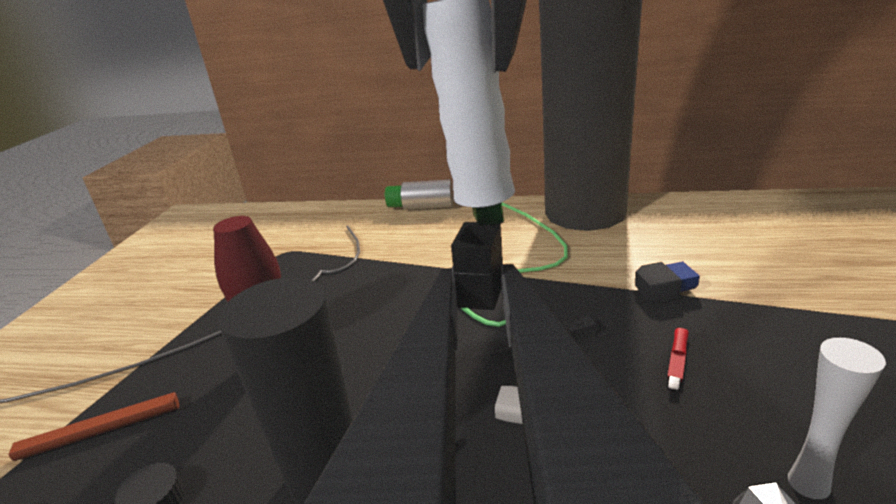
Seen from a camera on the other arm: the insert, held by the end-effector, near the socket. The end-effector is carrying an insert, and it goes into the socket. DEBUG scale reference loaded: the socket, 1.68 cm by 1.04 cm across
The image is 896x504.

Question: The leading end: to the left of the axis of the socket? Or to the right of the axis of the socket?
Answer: right
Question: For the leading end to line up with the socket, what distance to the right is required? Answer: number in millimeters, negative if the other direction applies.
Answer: -4
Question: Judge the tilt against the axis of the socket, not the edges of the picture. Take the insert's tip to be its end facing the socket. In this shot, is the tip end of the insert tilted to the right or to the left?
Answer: It's tilted to the right.
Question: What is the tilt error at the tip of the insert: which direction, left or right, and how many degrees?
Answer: Right, 5°
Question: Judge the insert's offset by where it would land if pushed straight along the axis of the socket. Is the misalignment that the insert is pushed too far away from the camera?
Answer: Yes
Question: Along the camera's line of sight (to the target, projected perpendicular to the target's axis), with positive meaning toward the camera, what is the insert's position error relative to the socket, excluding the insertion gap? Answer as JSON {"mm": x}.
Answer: {"mm": -2}
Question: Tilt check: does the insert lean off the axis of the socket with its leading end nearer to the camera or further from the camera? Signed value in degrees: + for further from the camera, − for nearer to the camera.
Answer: -1
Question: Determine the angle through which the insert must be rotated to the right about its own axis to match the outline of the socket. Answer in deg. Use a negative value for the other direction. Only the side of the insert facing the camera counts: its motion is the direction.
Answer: -23
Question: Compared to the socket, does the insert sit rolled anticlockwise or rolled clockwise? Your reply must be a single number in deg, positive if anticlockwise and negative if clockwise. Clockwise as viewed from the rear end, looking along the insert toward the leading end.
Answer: 23
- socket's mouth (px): (476, 233)
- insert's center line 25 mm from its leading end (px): (476, 145)
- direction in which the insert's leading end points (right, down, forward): [0.17, 0.89, 0.43]
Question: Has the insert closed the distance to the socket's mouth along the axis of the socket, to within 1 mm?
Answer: no
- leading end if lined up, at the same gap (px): (475, 221)
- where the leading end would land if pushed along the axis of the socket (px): (488, 230)
